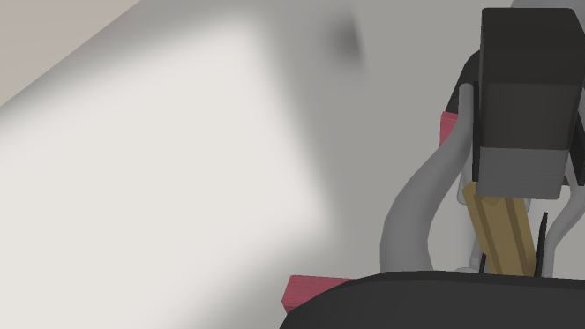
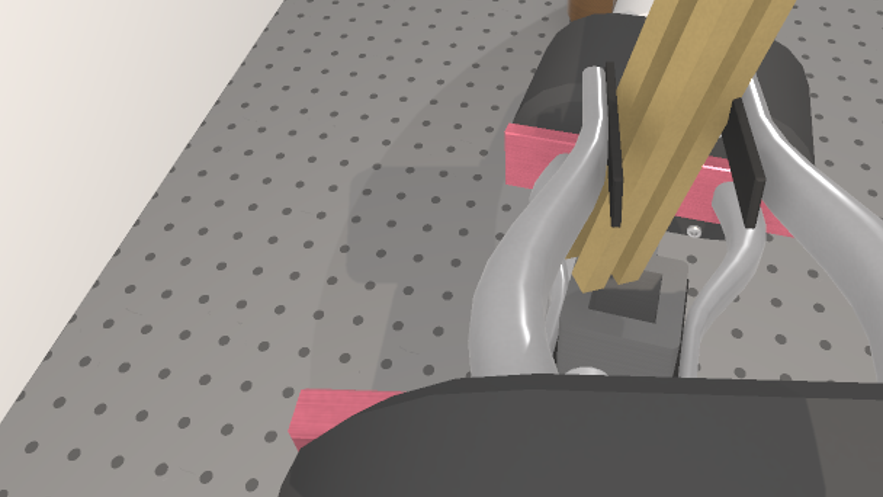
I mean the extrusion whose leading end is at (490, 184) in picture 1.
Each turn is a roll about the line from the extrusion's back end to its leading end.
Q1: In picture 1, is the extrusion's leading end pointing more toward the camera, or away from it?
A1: toward

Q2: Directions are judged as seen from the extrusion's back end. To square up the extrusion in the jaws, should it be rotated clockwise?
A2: yes

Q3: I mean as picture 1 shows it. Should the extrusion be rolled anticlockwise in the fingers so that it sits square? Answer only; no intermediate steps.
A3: yes
